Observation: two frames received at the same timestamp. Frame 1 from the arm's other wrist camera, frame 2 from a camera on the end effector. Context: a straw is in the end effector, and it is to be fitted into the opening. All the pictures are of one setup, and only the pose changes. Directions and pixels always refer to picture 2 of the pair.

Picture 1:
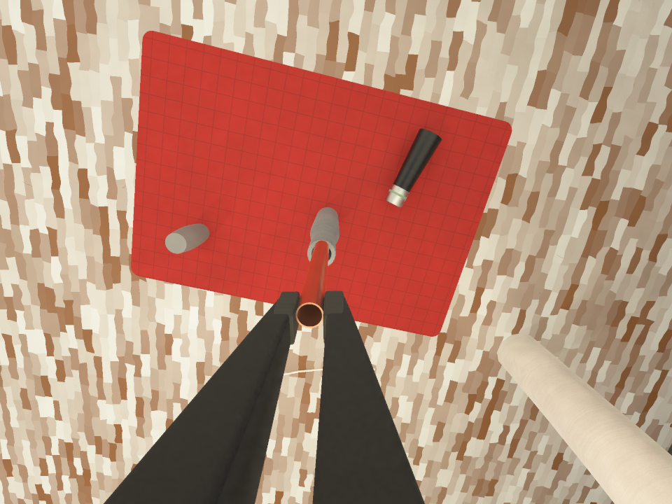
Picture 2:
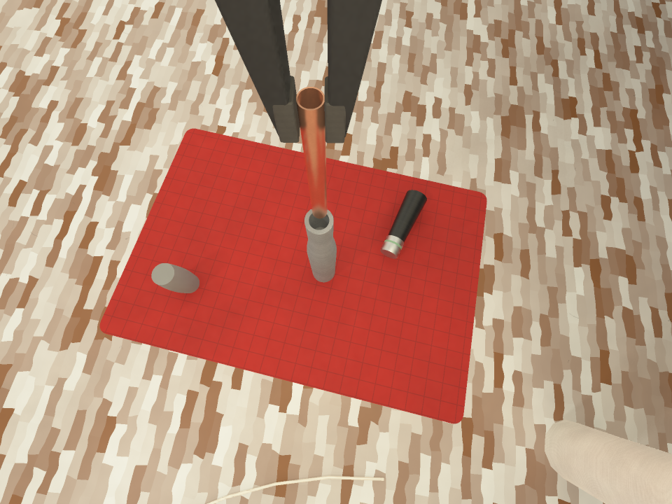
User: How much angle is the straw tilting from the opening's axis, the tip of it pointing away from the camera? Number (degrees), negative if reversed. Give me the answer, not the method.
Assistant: 0

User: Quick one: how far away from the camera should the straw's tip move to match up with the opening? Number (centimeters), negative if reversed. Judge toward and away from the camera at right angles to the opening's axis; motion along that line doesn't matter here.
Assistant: -0.48

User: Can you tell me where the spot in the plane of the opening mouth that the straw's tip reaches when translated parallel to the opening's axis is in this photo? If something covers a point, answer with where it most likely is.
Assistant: [319, 213]

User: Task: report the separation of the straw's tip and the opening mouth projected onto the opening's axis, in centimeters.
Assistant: 0.26

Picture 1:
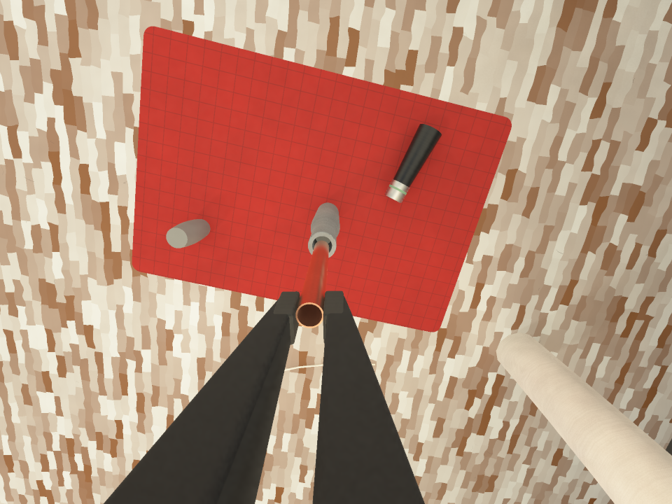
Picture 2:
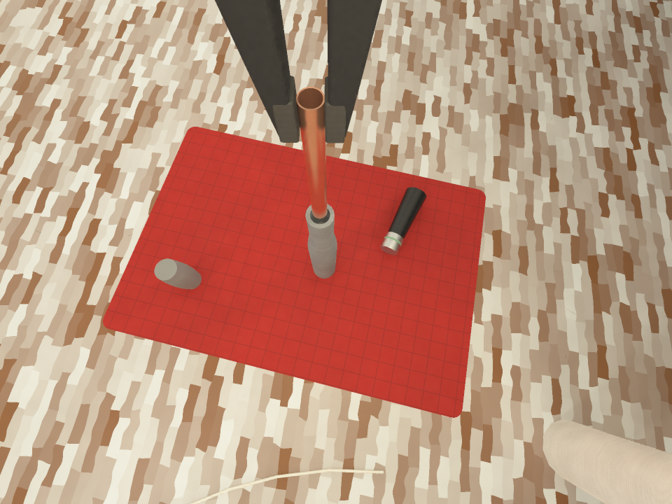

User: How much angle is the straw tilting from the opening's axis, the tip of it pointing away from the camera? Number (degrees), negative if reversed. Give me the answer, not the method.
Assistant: 0

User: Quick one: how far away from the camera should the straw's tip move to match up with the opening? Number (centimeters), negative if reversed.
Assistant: 0.00

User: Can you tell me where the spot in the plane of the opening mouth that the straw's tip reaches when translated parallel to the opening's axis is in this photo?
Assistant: [320, 214]

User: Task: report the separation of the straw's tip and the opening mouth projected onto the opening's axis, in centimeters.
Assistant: 0.51
